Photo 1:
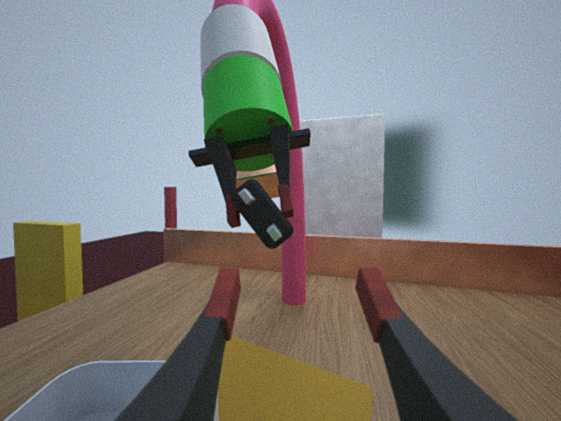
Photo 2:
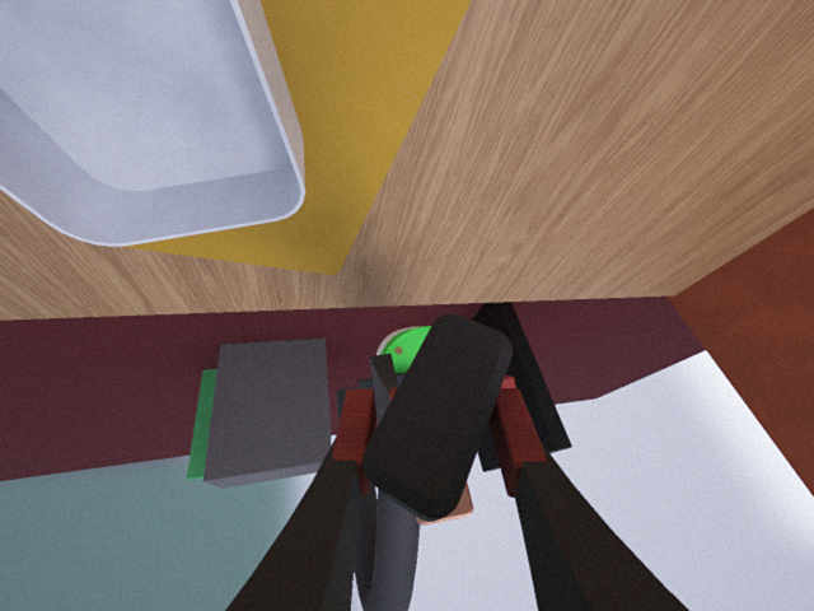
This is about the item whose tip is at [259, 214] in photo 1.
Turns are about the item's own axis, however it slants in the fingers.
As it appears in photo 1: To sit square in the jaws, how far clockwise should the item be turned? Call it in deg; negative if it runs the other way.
27
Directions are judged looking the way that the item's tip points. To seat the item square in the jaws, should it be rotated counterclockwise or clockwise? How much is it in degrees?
Counterclockwise, 27°
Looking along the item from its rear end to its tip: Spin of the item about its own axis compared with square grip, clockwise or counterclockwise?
Clockwise
